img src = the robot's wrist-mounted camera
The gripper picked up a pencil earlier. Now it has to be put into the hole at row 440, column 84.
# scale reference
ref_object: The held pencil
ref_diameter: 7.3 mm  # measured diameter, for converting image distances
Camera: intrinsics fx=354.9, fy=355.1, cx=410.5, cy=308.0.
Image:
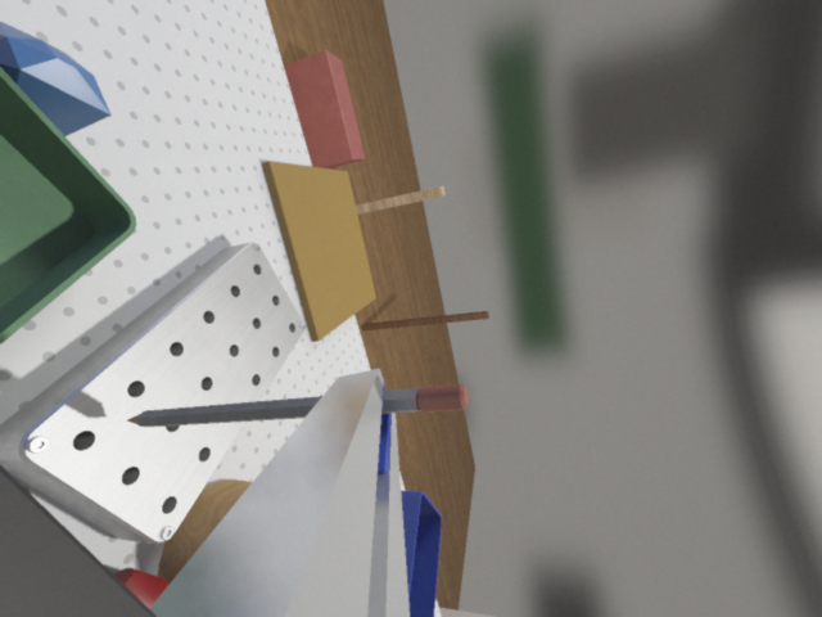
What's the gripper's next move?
Swing the pencil's back end 2° toward the bottom of the picture, pivoting on its leading end. Move the pencil 7.8 mm toward the bottom of the picture and 8.8 mm nearer to the camera. Then push it straight in.
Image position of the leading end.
(127, 420)
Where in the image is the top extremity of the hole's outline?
(87, 430)
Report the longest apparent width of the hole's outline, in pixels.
25 px
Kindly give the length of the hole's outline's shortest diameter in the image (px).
18 px
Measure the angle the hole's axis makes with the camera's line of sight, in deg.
30°
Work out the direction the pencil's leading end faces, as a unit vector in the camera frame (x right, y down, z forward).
[-0.93, 0.15, 0.32]
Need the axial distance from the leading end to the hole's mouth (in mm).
8.8 mm
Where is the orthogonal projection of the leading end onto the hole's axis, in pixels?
(98, 440)
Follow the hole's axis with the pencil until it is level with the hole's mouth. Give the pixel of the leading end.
(113, 420)
